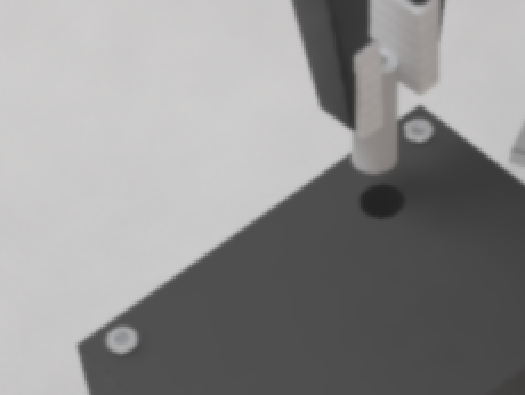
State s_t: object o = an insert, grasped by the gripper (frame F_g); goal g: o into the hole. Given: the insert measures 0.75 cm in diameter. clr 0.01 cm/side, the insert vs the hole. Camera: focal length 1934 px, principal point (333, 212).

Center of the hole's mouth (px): (381, 201)
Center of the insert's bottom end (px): (374, 159)
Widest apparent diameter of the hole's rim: 46 px
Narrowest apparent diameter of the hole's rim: 35 px
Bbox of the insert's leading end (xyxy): [351, 145, 396, 173]
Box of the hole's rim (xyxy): [359, 184, 404, 218]
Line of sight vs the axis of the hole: 40°
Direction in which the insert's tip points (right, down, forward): [0.00, 0.78, 0.63]
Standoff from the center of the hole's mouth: 8 mm
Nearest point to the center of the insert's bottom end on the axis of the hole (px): (380, 169)
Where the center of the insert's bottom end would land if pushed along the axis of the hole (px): (375, 191)

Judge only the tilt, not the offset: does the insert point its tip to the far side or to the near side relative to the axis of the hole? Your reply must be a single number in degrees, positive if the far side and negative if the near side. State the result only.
-11

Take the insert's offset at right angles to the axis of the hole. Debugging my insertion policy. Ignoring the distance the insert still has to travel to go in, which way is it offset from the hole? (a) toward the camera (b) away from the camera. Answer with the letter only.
b
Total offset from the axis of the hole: 2 mm
